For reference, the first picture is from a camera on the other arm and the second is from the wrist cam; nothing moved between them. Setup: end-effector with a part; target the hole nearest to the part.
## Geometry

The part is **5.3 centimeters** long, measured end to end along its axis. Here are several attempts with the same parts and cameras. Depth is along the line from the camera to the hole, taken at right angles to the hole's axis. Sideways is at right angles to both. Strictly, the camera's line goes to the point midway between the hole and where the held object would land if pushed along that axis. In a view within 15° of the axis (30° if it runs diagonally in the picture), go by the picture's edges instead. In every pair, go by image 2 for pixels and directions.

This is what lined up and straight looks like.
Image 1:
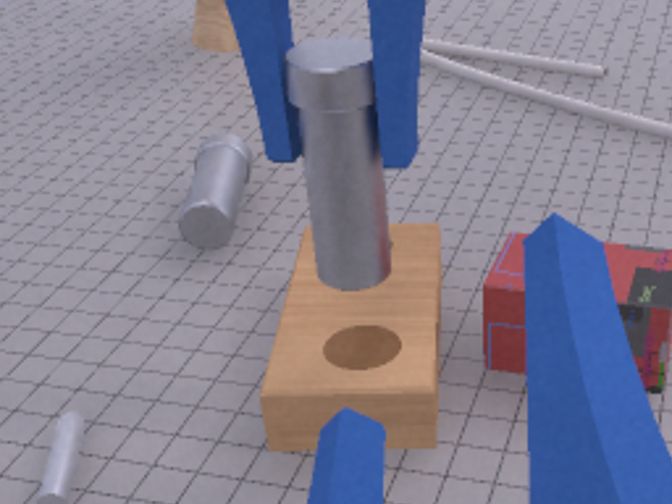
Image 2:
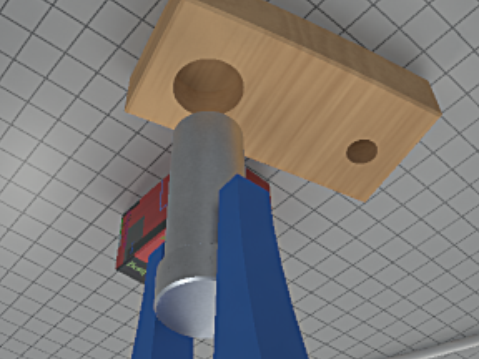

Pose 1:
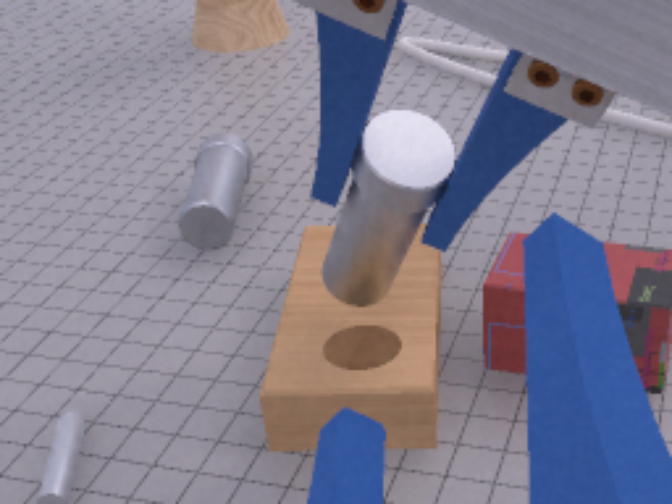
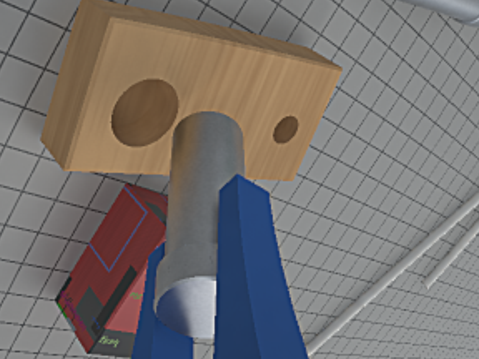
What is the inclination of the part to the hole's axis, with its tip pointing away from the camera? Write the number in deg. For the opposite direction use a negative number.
16
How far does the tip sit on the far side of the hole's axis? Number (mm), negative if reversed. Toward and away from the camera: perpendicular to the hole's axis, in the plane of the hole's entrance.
9
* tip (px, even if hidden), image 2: (207, 137)
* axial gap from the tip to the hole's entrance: 14 mm
